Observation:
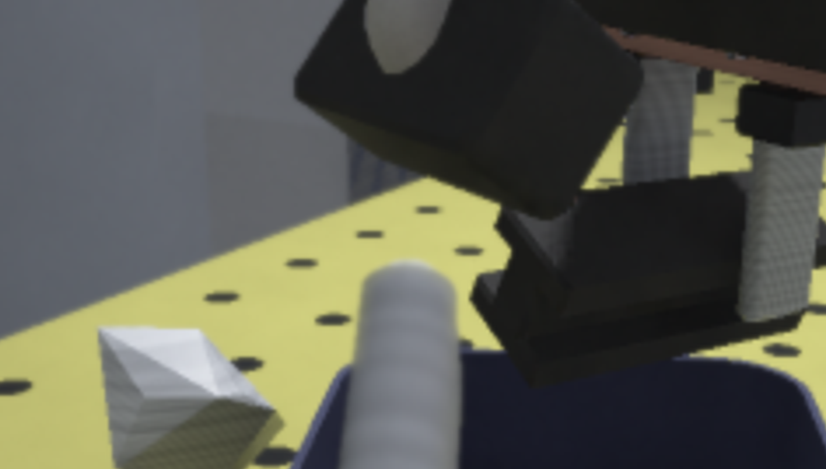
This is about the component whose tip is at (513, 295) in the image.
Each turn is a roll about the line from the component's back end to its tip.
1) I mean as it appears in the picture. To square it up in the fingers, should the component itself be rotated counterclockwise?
yes
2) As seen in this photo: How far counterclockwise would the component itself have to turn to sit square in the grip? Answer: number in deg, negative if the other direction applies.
25
